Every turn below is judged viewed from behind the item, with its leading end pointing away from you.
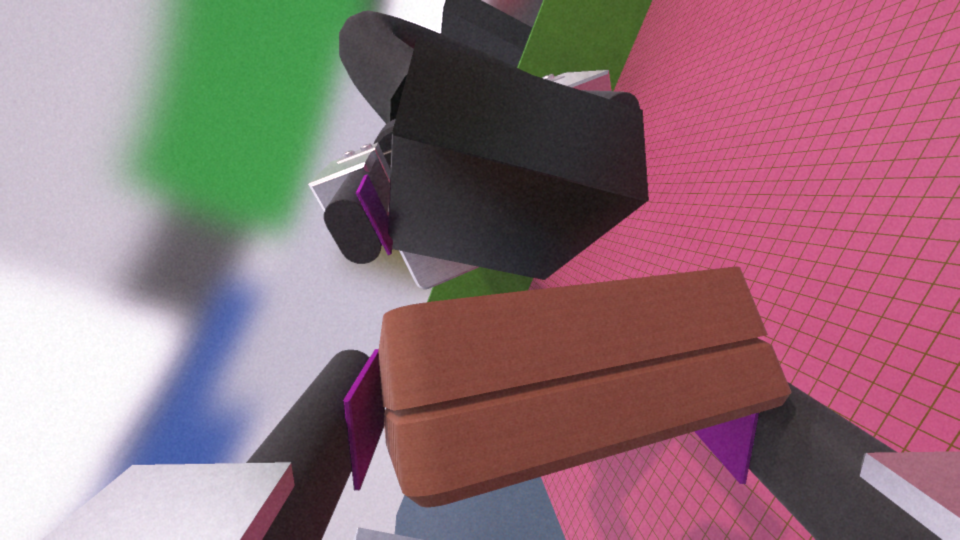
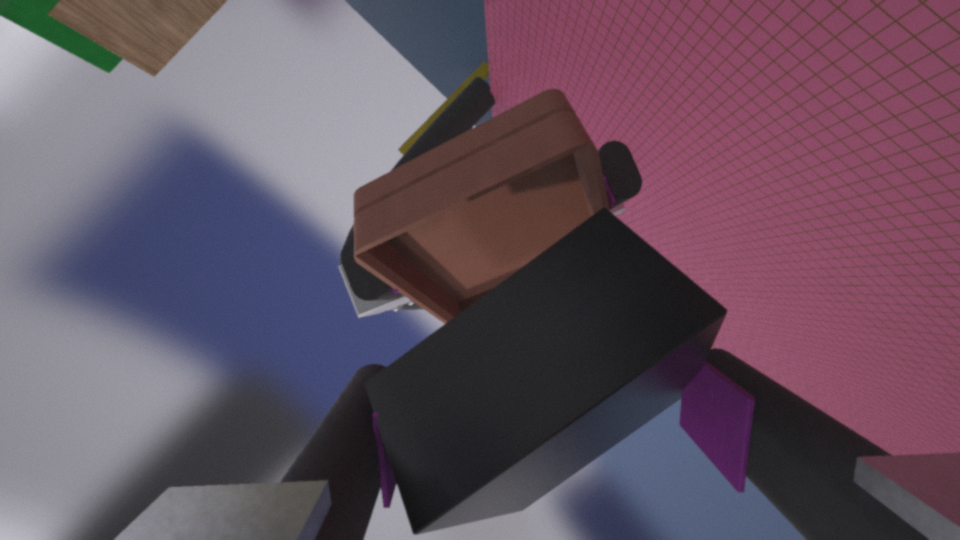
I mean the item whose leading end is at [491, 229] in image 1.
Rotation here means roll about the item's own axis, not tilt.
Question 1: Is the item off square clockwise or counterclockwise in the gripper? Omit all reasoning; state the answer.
counterclockwise
